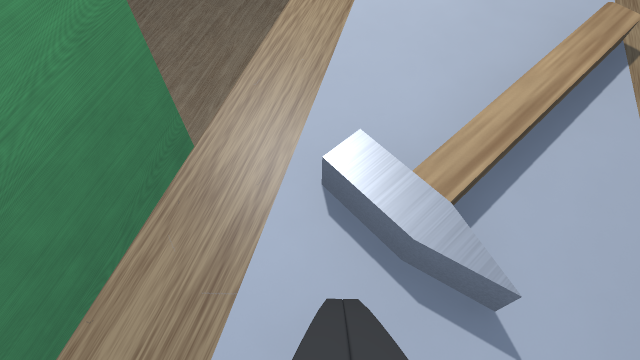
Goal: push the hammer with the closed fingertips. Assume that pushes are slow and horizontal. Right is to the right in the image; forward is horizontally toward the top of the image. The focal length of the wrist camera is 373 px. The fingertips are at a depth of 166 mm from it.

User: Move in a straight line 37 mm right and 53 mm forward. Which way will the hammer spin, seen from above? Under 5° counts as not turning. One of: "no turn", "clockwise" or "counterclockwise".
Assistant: no turn

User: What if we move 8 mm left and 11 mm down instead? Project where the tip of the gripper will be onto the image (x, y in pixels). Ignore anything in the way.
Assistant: (323, 310)
